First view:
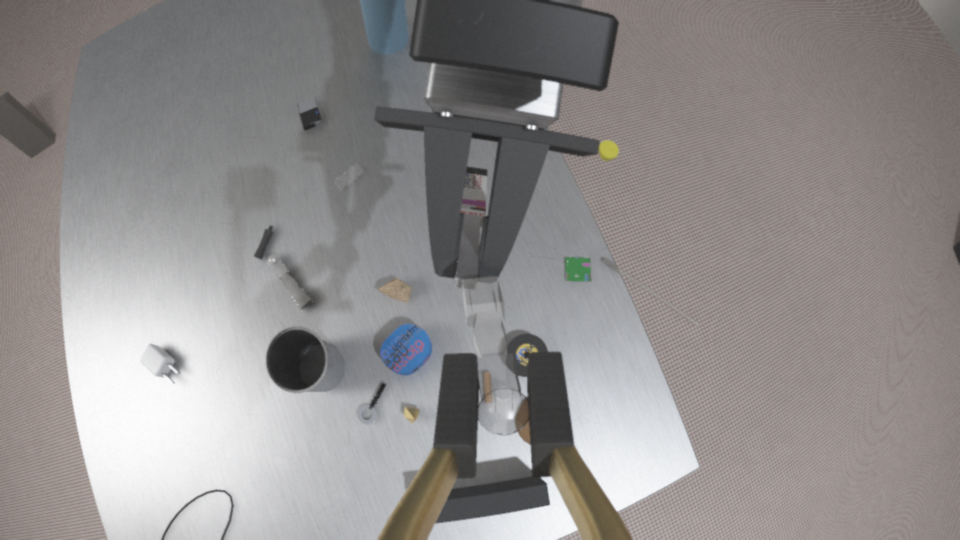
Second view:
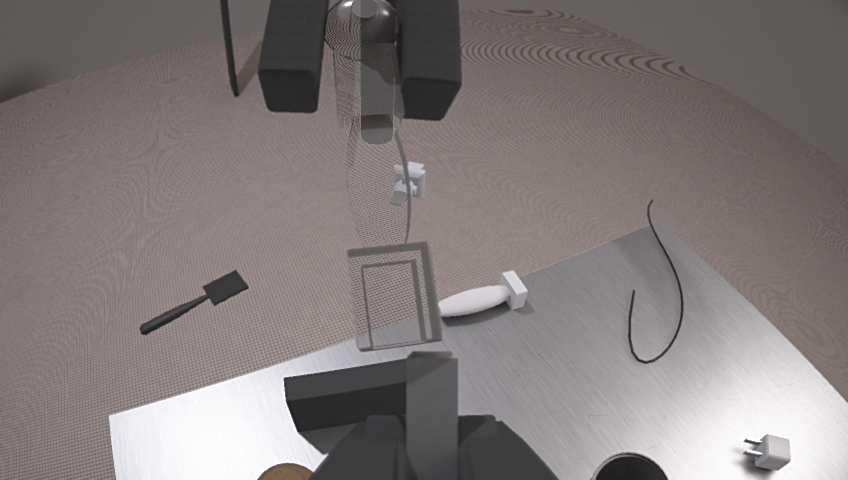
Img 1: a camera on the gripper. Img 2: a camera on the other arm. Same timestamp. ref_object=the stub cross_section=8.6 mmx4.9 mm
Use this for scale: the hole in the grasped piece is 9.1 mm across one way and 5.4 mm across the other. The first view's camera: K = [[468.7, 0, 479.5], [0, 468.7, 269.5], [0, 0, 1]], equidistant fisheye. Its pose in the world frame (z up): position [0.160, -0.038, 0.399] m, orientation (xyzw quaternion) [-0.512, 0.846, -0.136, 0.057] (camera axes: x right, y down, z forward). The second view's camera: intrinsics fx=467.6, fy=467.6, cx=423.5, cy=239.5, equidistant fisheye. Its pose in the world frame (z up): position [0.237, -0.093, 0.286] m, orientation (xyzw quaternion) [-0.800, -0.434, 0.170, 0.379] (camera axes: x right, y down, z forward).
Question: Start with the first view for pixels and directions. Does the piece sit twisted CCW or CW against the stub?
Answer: It sits twisted 11° CCW.

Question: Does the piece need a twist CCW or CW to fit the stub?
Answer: It needs an 11° twist CW.

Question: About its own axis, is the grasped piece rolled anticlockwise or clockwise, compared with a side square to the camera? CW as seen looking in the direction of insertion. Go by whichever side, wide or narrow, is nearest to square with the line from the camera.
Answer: clockwise

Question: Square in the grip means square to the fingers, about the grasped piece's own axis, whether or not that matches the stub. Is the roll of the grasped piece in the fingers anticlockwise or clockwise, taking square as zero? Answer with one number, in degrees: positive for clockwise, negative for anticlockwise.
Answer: 0

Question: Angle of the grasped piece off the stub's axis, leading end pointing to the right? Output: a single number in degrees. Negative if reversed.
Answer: -8

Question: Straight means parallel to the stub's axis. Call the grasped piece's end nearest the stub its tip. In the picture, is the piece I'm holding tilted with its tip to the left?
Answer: Yes

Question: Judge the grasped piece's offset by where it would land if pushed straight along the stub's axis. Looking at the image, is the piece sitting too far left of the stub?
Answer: No

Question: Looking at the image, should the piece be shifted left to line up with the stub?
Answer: Yes
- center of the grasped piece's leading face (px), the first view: [480, 287]
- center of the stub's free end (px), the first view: [465, 285]
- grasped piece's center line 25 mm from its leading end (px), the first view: [488, 329]
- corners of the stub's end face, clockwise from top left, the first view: [457, 281], [474, 283], [473, 289], [457, 287]
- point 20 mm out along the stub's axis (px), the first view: [463, 318]
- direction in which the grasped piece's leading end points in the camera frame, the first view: [-0.11, -0.55, 0.83]
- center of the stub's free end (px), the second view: [431, 351]
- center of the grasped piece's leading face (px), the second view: [398, 345]
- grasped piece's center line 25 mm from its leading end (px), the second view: [380, 203]
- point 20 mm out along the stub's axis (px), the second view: [431, 237]
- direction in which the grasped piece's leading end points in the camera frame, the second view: [0.13, 0.98, -0.14]
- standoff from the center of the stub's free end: 1 mm
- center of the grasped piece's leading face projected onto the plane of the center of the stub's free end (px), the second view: [398, 351]
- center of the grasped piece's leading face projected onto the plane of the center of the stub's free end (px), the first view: [480, 286]
